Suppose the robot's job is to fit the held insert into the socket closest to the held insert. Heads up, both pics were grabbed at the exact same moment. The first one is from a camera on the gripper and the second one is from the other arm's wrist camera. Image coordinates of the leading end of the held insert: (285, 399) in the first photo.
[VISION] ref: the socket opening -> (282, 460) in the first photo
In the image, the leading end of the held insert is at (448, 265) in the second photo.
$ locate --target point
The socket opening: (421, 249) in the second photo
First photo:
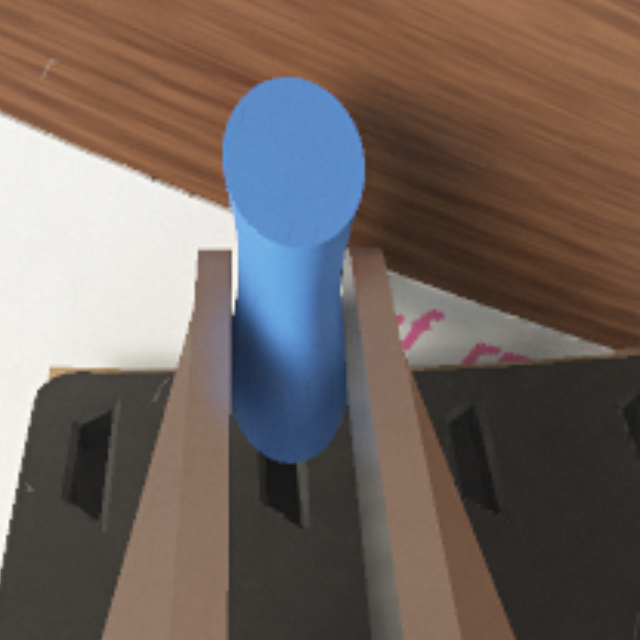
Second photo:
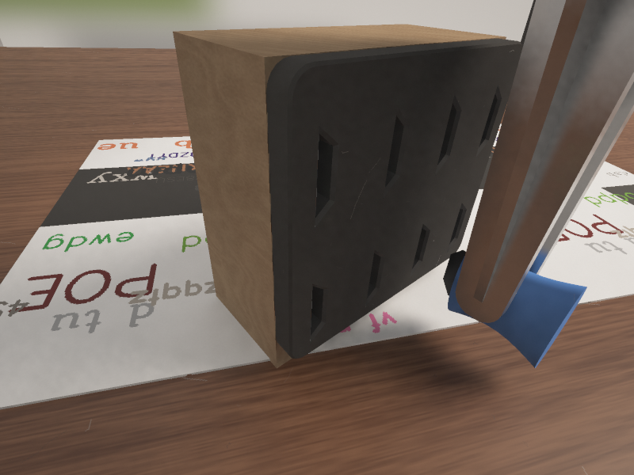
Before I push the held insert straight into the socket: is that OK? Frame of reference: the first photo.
Yes. It's lined up and straight, so push it straight in.
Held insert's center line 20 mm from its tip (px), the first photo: (289, 282)
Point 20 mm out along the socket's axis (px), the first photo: (286, 356)
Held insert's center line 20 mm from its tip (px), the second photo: (500, 296)
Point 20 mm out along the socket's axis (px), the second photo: (467, 276)
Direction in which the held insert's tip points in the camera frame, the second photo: [-0.65, -0.46, 0.61]
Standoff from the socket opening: 12 mm
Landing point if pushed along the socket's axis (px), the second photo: (421, 249)
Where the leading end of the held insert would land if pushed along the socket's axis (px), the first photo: (283, 460)
